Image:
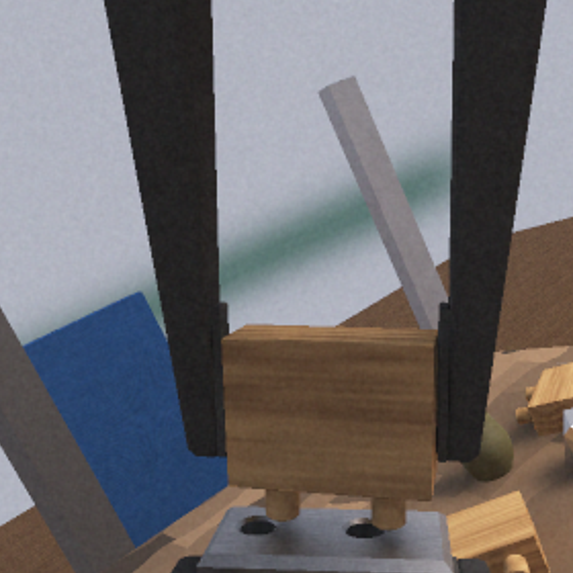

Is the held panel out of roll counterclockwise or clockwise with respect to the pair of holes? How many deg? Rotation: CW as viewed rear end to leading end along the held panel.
7° clockwise
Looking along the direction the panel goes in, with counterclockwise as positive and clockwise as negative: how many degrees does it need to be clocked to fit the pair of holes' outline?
7°
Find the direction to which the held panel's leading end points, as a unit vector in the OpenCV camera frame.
[0.01, 0.98, 0.22]
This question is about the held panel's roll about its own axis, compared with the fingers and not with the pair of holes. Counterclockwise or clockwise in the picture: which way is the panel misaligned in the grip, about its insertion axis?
clockwise
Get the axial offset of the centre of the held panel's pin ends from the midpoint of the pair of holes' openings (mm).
2.0
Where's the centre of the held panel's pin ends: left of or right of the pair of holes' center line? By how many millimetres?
5.4 mm right
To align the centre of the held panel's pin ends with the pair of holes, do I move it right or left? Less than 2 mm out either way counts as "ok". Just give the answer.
left
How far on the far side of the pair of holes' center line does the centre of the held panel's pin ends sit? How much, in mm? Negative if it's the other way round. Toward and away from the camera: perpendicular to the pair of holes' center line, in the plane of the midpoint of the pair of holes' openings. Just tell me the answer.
-0.9
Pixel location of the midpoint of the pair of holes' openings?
(310, 526)
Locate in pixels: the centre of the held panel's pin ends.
(335, 519)
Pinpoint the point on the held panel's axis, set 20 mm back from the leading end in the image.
(334, 433)
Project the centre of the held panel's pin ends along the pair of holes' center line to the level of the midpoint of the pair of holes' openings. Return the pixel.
(335, 527)
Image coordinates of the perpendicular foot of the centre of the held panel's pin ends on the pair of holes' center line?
(310, 518)
